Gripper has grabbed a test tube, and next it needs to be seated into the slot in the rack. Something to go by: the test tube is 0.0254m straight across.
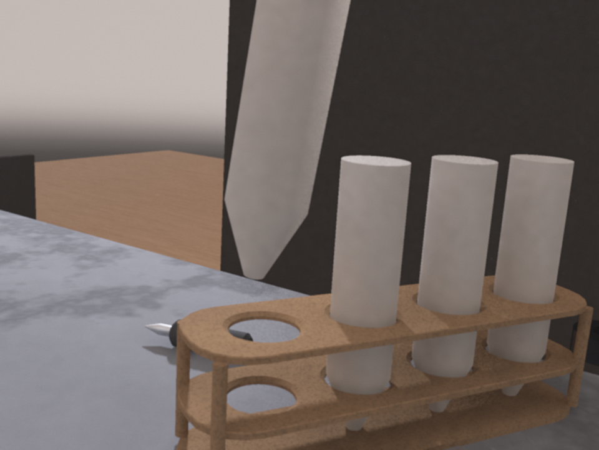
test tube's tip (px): (253, 275)
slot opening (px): (264, 325)
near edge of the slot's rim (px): (264, 340)
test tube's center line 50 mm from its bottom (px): (282, 116)
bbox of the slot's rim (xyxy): [228, 312, 300, 340]
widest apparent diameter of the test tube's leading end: 20 px
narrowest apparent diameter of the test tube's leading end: 7 px
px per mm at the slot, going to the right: 2.8
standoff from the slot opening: 27 mm
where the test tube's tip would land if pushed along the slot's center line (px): (250, 355)

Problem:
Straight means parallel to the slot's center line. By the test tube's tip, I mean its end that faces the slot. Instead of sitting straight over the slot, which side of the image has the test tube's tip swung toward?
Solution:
Left

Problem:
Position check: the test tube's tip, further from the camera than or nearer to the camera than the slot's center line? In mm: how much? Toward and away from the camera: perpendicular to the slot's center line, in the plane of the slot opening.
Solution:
nearer, 26 mm

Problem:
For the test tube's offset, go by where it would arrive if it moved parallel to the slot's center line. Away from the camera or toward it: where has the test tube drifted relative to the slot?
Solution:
Toward it

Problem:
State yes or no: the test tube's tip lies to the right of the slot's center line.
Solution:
no

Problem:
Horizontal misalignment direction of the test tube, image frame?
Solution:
left

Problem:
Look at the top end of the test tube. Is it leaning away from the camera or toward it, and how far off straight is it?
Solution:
Toward the camera, 4.2 degrees
